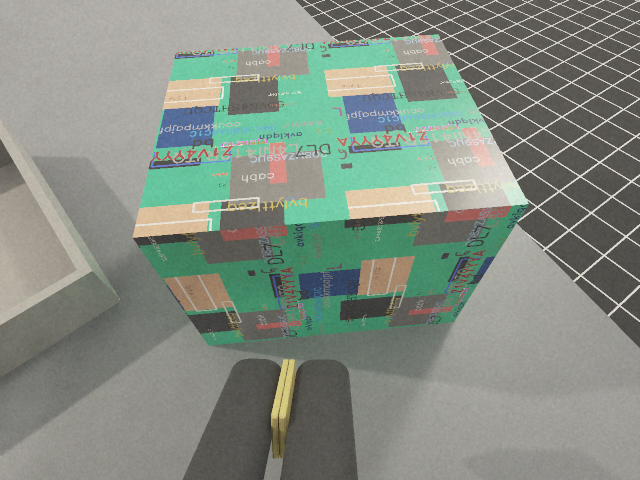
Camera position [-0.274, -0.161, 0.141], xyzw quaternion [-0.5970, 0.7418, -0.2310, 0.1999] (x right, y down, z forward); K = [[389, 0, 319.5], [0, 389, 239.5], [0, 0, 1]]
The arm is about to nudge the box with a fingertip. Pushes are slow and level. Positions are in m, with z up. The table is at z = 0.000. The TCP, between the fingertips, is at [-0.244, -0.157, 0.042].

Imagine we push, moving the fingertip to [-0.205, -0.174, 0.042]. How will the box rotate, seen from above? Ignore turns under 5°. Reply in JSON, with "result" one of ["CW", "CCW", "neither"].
{"result": "neither"}

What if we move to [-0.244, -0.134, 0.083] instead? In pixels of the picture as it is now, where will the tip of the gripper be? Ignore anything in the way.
[123, 331]

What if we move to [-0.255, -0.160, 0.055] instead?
[304, 410]

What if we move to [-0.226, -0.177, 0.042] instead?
[349, 298]
